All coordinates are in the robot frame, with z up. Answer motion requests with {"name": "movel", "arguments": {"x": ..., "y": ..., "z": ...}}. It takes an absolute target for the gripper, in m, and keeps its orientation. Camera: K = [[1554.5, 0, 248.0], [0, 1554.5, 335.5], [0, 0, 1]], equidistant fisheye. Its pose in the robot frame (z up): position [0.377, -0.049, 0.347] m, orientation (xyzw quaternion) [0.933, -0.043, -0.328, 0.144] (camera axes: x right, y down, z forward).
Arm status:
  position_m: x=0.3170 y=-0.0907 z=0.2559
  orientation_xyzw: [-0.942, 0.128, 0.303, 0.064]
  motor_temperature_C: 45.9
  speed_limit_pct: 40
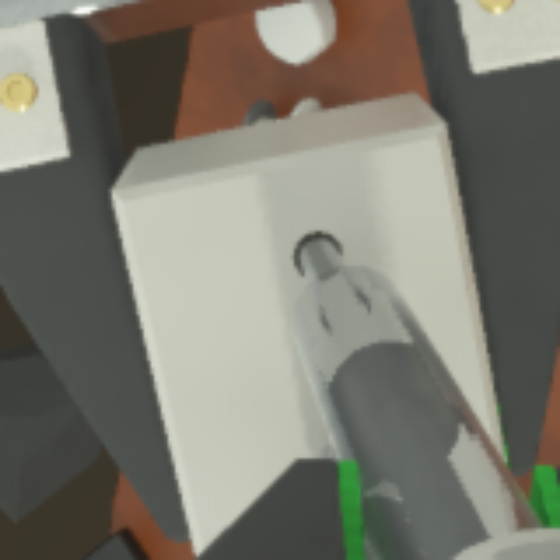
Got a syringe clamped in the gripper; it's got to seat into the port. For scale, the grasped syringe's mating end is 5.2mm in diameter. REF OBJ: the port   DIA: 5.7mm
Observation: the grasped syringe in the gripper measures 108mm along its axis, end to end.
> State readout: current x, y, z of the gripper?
x=0.3170 y=-0.0907 z=0.2559
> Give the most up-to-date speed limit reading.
40%
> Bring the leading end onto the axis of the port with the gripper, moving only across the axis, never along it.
{"name": "movel", "arguments": {"x": 0.3170, "y": -0.0909, "z": 0.2559}}
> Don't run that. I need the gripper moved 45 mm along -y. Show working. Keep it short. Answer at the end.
Now at x=0.3170 y=-0.0907 z=0.2559
Move by x=0.0000 y=-0.0450 z=0.0000
x: 0.3170 + 0.0000 = 0.3170
y: -0.0907 - 0.0450 = -0.1357
z: 0.2559 + 0.0000 = 0.2559
So: {"name": "movel", "arguments": {"x": 0.3170, "y": -0.1357, "z": 0.2559}}
